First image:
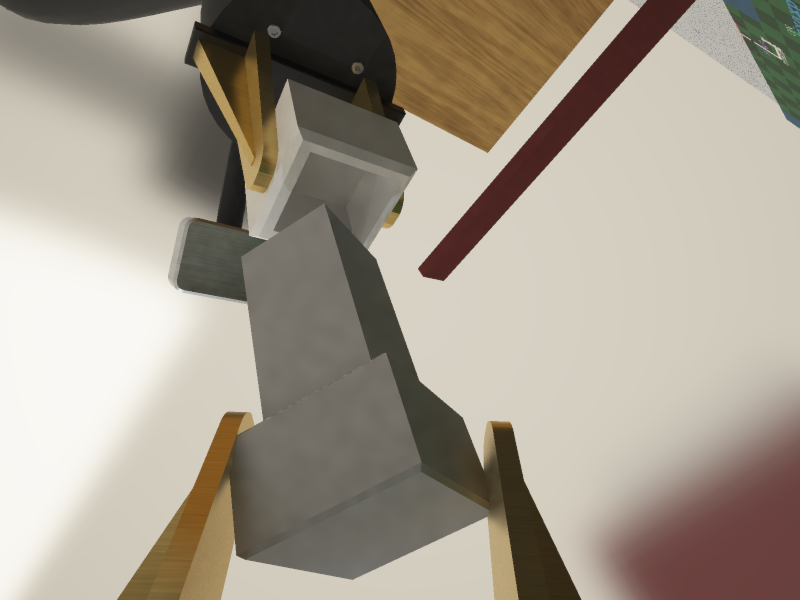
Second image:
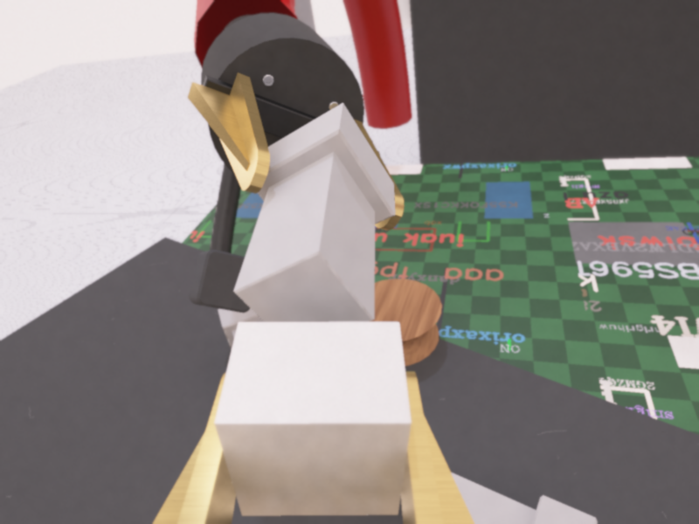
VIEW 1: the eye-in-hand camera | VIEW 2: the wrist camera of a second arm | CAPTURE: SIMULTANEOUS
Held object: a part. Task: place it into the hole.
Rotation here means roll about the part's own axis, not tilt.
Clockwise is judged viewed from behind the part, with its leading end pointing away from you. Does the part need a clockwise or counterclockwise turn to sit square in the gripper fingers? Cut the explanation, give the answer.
clockwise

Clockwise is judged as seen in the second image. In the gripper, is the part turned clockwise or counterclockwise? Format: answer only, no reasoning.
clockwise

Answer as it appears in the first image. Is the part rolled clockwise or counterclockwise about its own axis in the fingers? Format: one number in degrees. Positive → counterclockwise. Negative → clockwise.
30
